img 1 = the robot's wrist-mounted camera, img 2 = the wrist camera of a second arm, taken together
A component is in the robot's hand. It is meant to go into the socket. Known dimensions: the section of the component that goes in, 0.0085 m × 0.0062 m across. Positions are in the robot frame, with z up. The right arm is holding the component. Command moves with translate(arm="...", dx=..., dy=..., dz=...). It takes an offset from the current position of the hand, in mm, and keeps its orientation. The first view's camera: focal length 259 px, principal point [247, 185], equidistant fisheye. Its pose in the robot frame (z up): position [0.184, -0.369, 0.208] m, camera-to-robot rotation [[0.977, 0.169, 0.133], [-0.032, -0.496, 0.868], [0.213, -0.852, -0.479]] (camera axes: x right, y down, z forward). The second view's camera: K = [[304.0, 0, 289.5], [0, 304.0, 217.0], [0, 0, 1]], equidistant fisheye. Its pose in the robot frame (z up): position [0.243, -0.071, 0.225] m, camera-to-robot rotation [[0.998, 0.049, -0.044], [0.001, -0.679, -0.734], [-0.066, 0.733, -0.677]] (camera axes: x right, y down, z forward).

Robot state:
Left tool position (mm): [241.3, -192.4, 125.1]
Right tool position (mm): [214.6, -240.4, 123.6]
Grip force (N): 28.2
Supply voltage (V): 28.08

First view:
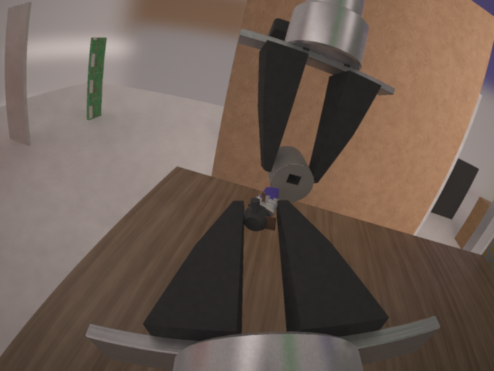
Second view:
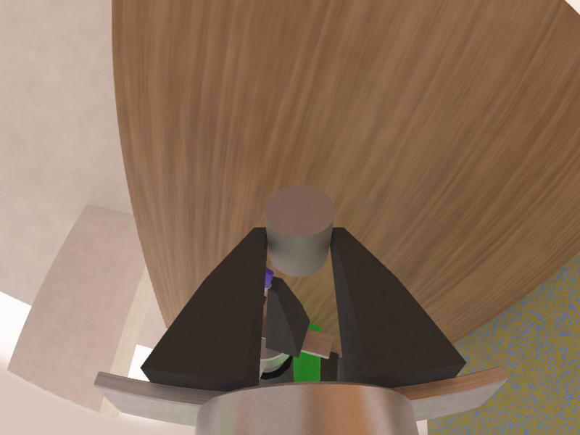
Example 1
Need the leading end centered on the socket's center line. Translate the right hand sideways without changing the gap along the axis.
translate(arm="right", dx=17.0, dy=0.0, dz=0.9)
